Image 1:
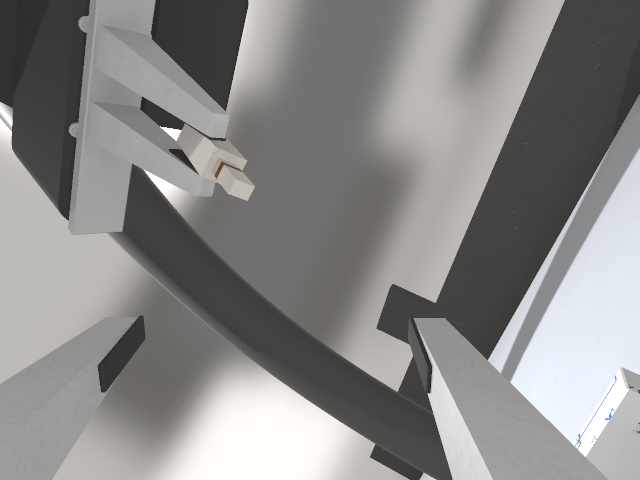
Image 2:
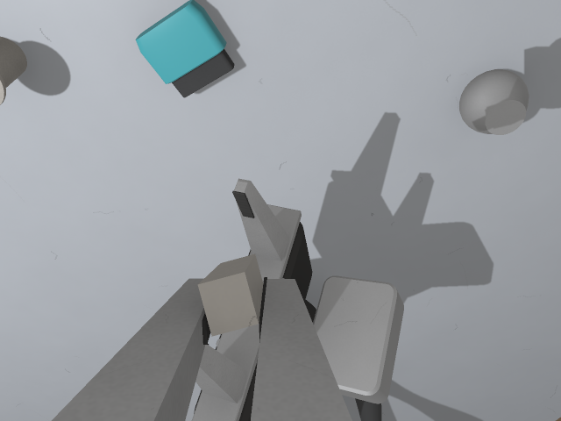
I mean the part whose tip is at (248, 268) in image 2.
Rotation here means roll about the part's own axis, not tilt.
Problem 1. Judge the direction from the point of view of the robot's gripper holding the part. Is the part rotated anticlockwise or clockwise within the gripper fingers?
Anticlockwise

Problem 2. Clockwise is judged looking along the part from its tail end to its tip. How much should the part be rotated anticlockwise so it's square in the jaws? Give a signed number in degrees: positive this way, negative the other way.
-15.3

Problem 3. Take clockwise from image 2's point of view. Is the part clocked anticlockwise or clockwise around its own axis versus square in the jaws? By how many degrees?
15.3 degrees anticlockwise
